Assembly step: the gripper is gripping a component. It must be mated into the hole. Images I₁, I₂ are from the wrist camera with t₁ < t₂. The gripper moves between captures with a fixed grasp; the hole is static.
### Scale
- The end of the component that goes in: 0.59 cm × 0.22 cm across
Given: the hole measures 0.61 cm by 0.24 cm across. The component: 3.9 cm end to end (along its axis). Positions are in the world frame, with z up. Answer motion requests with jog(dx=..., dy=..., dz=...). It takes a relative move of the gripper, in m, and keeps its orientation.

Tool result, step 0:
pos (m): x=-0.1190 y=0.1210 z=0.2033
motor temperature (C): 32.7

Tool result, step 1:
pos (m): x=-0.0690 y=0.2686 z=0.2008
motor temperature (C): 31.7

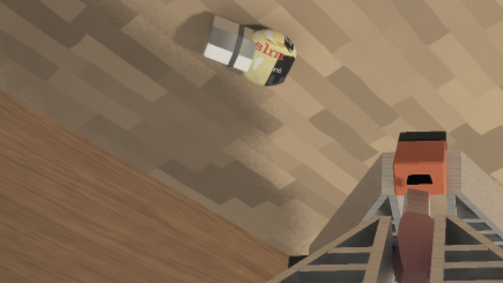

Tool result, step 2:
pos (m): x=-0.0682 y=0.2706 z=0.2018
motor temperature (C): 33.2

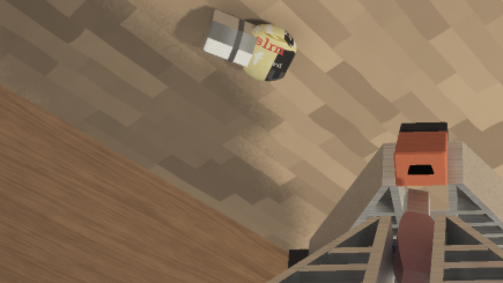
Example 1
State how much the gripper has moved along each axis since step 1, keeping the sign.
x=0.0008 y=0.0020 z=0.0010
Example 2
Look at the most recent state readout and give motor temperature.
33.2 C
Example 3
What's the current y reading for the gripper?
0.2706
